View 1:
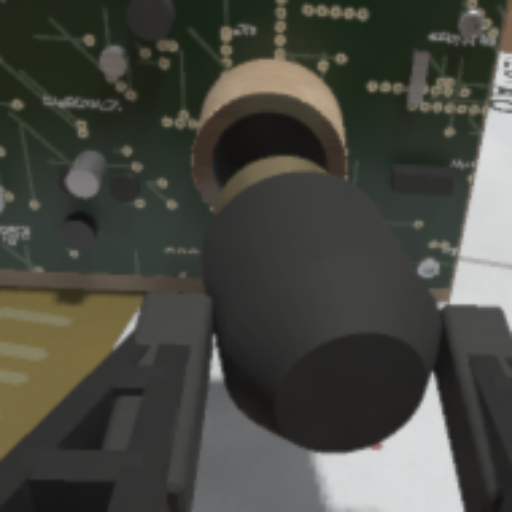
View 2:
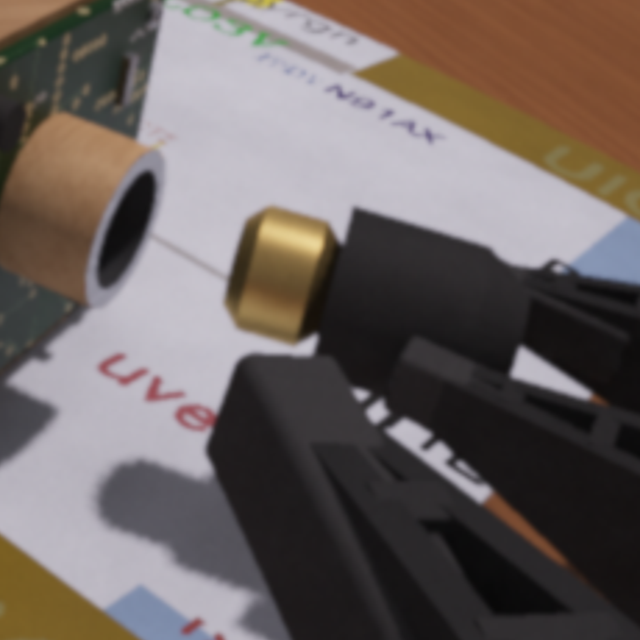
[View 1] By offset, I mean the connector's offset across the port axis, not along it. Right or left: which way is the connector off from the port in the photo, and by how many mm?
Right, 1.2 mm
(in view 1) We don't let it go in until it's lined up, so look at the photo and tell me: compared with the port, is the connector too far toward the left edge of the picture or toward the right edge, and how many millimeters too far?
Toward the right edge, 1.2 mm
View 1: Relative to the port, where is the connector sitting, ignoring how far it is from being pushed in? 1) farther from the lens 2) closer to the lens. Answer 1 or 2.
2
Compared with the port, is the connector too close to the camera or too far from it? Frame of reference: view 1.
Too close
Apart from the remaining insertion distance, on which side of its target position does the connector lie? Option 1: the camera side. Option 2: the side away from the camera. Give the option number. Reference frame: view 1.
1
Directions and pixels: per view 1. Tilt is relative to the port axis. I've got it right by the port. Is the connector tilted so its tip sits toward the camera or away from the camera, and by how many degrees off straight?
Tip away from the camera, 2°
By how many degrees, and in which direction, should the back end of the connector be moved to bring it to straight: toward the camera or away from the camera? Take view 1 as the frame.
2°, away from the camera
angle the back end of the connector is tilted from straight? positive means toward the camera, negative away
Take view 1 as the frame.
+2°
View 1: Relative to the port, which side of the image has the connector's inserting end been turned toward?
Left
